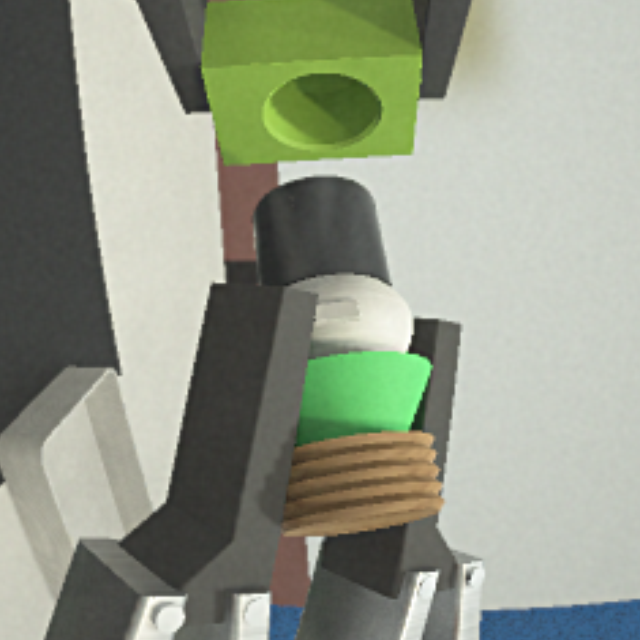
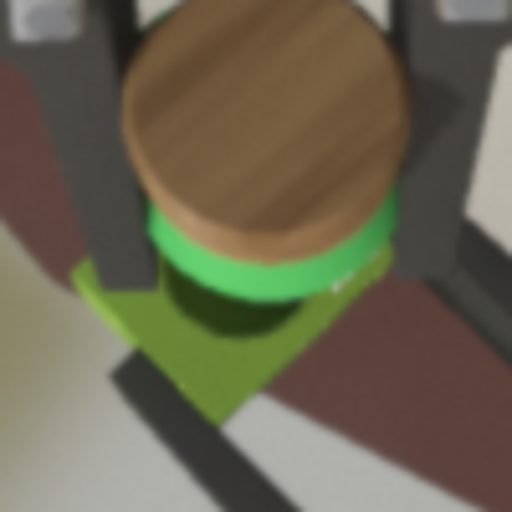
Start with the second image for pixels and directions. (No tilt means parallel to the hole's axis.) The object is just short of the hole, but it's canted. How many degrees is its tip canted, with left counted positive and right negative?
-5°
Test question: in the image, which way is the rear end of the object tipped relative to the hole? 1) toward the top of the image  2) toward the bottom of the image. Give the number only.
2
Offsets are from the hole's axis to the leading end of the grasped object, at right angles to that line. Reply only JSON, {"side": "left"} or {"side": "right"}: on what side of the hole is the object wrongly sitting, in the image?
{"side": "right"}
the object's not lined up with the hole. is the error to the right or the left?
to the right
